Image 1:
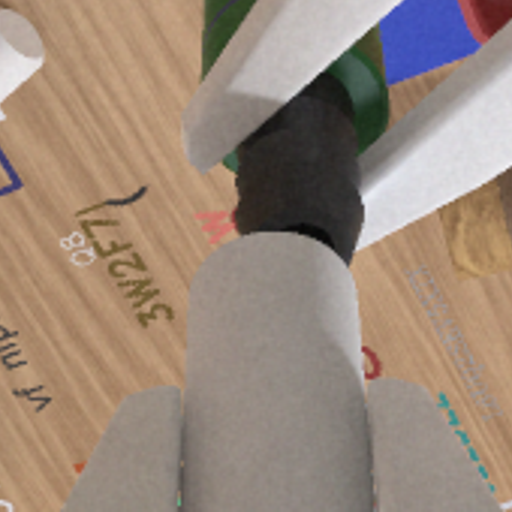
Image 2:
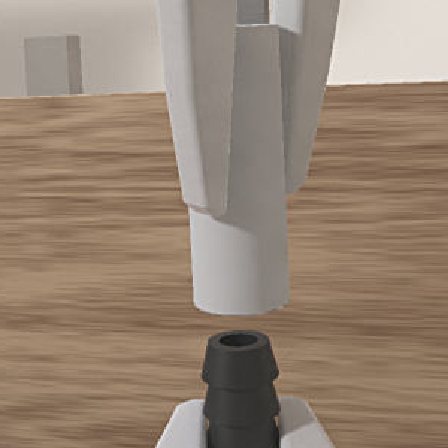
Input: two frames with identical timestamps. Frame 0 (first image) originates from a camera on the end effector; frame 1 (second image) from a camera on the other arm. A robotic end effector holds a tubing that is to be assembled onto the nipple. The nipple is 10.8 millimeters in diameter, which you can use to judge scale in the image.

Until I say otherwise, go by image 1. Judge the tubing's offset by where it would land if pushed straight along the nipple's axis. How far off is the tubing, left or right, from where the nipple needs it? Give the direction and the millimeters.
2.5 mm left

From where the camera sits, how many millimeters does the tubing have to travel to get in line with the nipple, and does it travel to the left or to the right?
2.5 mm, to the right

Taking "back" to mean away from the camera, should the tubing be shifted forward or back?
forward

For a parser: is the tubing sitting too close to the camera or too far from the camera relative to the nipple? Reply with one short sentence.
It is too far from the camera.
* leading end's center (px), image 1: (272, 298)
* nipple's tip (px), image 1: (301, 251)
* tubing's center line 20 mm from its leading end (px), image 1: (277, 481)
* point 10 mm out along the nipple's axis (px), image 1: (305, 331)
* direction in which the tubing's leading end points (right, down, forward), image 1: [-0.04, -0.39, 0.92]
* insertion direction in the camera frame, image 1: [-0.04, -0.39, 0.92]
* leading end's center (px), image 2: (241, 301)
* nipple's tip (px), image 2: (238, 340)
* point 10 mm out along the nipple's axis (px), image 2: (234, 268)
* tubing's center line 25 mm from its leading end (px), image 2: (233, 123)
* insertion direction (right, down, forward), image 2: [0.05, 0.99, 0.09]
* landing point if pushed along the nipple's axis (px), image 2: (243, 333)
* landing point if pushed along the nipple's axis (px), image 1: (271, 262)
